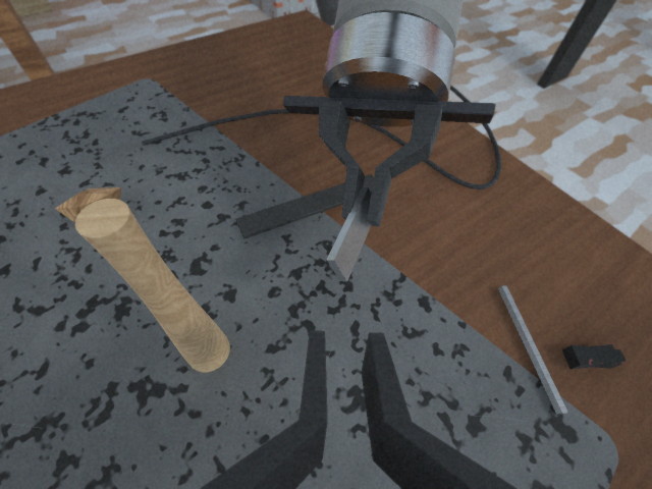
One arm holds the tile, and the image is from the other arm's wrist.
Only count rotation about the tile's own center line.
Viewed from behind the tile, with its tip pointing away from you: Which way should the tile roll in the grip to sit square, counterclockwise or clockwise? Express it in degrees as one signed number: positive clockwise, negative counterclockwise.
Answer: -19
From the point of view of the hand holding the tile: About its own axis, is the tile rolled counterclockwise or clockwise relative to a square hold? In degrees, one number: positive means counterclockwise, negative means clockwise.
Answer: -19
